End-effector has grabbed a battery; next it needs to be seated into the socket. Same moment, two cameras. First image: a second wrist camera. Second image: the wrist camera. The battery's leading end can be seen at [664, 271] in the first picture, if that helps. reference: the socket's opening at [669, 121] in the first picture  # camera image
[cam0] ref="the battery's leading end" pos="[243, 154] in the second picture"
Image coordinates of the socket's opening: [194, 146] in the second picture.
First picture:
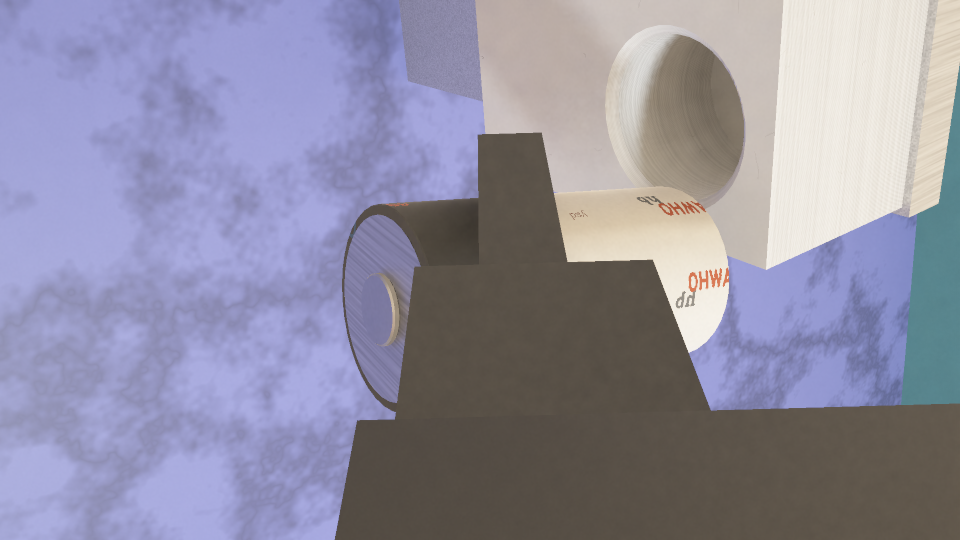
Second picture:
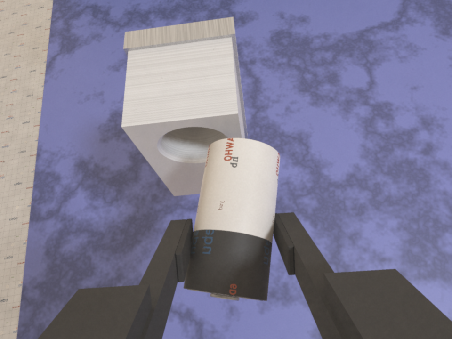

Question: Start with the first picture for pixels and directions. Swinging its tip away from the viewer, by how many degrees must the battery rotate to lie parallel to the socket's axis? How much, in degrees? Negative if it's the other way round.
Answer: -3
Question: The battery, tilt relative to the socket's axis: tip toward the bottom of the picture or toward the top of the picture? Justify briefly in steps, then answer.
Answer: Tip at [664, 271]
50 mm back along its center line: [444, 300]
If it were straight, that would be at [451, 361]
The difference has a component of 59.8 px toward the top of the picture
At about 6.05 px/mm, that's 59.8 / 6.05 = 9.9 mm
Its back end leans asin(9.9 / 50) = 11° that way, so its tip points toward the bottom of the picture
Answer: Down
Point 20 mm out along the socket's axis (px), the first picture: [595, 144]
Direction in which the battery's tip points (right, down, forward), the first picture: [0.84, -0.09, 0.54]
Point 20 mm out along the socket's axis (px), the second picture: [195, 182]
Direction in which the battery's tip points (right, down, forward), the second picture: [0.14, -0.92, 0.36]
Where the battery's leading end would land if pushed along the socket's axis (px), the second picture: [241, 129]
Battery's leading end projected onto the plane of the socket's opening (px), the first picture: [710, 251]
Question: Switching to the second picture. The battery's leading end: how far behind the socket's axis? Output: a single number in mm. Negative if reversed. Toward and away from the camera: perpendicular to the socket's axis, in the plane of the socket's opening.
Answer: -14.5
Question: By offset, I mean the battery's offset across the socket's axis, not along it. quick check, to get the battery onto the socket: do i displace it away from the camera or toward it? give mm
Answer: away from the camera, 14.5 mm
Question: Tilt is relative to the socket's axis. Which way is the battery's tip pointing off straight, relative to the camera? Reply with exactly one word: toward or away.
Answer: toward
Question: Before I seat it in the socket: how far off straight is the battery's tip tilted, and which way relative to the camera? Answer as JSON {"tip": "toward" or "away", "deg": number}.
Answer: {"tip": "toward", "deg": 4}
